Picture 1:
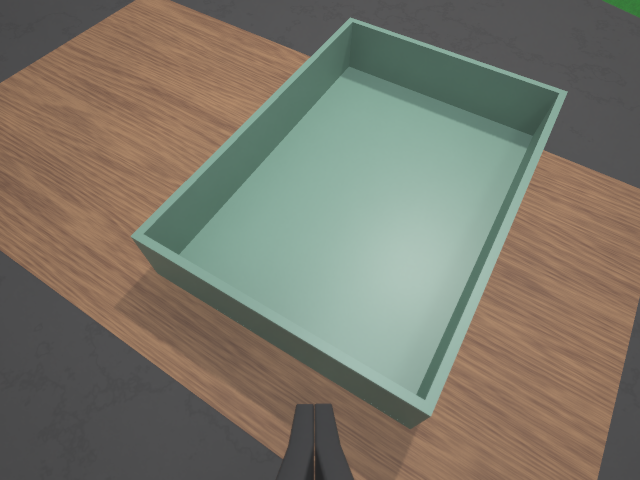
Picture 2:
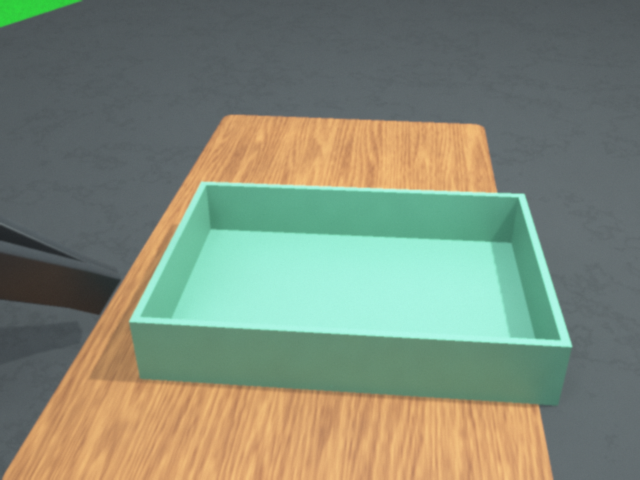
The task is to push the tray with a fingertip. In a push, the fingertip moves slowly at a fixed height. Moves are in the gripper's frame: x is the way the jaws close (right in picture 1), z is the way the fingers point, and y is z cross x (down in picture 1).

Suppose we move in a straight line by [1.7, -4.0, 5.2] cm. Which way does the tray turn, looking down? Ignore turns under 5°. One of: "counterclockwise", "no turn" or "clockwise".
no turn

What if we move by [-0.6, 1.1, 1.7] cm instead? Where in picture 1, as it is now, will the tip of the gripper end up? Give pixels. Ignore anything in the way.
[300, 418]

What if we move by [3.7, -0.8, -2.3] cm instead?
[433, 466]
